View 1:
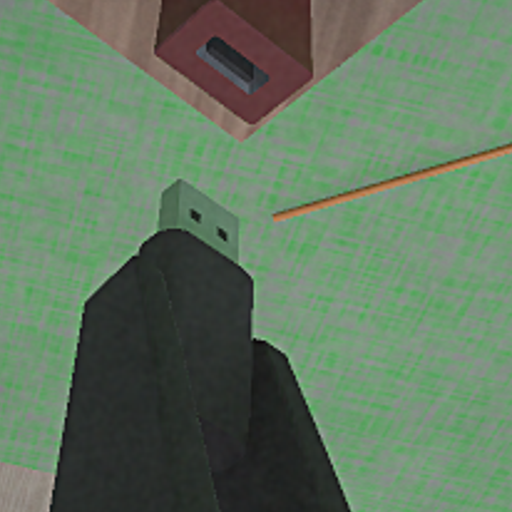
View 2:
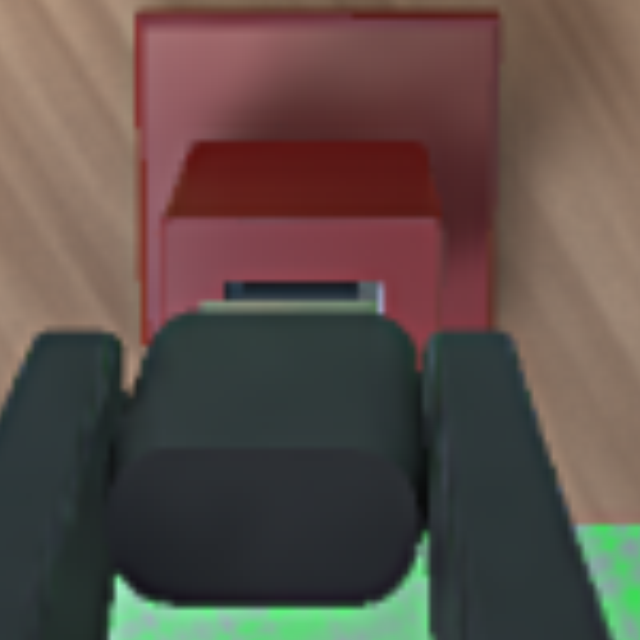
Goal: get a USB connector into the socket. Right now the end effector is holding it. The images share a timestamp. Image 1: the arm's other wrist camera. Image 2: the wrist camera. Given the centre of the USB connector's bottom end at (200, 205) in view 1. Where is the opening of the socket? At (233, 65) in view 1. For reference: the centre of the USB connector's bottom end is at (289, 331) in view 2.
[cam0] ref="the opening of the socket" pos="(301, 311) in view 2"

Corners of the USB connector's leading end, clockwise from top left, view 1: (160, 192), (180, 176), (240, 218), (220, 233)
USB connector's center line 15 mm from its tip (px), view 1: (195, 282)
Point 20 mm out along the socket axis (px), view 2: (296, 379)
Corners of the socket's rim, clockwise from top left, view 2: (222, 280), (379, 280), (379, 343), (223, 342)
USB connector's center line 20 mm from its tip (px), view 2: (277, 416)
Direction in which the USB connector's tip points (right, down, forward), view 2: [0.02, -0.26, 0.97]
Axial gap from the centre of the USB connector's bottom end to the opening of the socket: 28.6 mm
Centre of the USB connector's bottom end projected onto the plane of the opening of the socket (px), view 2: (297, 241)
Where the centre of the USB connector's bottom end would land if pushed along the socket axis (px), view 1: (211, 86)

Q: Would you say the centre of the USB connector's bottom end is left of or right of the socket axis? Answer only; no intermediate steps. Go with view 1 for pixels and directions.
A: Left

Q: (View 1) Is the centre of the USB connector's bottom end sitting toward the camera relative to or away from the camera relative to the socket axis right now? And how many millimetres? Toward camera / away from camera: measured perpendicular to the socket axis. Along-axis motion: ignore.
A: 4.8 mm away

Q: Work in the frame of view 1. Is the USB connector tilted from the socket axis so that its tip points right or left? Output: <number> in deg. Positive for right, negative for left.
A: -1

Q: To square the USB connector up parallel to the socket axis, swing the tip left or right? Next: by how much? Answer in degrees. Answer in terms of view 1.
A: 1° right
